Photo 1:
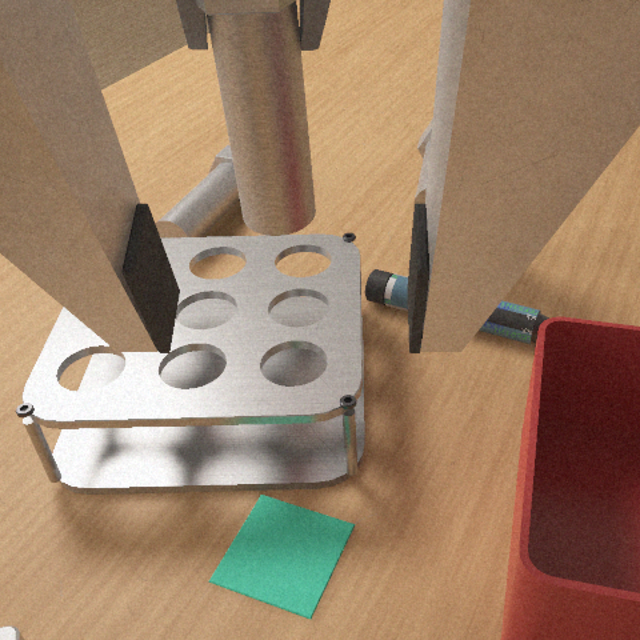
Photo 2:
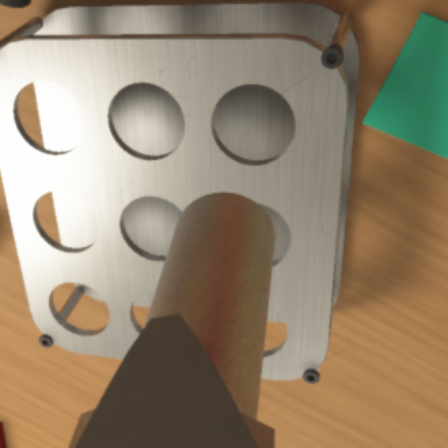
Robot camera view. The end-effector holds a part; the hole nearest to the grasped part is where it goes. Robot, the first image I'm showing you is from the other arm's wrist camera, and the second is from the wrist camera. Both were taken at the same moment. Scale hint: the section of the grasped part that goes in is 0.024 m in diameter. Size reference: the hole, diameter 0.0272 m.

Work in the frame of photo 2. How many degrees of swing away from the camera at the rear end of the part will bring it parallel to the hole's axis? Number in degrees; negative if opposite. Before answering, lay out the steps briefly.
Tip at (224, 237)
30 mm back along its center line: (209, 309)
If it were straight, that would be at (193, 307)
The difference has a component of 4.8 px towards the camera
At about 3.77 px/mm, that's 4.8 / 3.77 = 1.3 mm
Its rear end leans asin(1.3 / 30) = 2° that way, so its tip points away from the camera
Answer: 2
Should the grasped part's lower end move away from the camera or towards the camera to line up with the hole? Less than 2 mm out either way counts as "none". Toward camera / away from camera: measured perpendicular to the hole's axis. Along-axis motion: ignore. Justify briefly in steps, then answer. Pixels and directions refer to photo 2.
Photo 2: tip at (224, 237), hole at (252, 126)
Photo 1: tip at (279, 212), hole at (293, 362)
Let g be the gap along the axis, d the offset away from photo 2's camera, and s the offset to the right in photo 2
s ≈ 6.1 mm
In photo 2 it looks 25.7 mm out along the axis: 0.41 g + 0.91 d - 0.03 s = 25.7
In photo 1 it looks 49.6 mm out along the axis: 0.74 g + 0.35 d - 0.57 s = 49.6
Solving: g = 74.1 mm, d = -4.9 mm
Answer: away
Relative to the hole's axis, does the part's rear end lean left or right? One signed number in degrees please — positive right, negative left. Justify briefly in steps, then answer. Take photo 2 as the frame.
Tip at (224, 237)
30 mm back along its center line: (209, 309)
If it were straight, that would be at (193, 307)
The difference has a component of 15.3 px right
At about 4.78 px/mm, that's 15.3 / 4.78 = 3.2 mm
Its rear end leans asin(3.2 / 30) = 6° that way, so its tip points left
Answer: 6
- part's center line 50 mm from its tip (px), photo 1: (260, 70)
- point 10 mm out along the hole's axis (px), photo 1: (291, 343)
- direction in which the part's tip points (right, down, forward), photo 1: [0.02, 0.69, 0.72]
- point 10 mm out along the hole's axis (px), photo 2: (246, 138)
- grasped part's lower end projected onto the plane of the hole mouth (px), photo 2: (276, 121)
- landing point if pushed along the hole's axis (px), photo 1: (297, 375)
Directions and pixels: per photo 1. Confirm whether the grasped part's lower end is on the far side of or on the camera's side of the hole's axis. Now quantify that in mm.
camera's side, 7.7 mm
